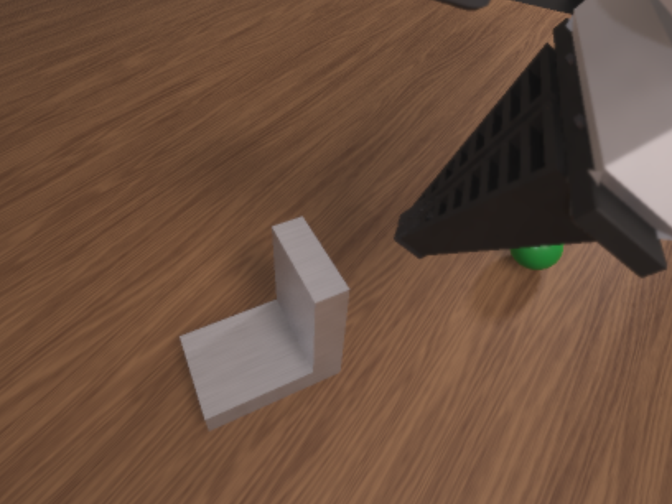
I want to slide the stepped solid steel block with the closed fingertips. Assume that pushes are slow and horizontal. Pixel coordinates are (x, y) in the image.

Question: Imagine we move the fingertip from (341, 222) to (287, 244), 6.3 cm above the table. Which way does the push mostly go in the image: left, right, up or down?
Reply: left

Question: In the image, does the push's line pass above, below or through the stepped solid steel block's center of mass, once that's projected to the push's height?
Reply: Above it

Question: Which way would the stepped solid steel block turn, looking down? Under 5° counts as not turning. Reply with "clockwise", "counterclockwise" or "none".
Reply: counterclockwise
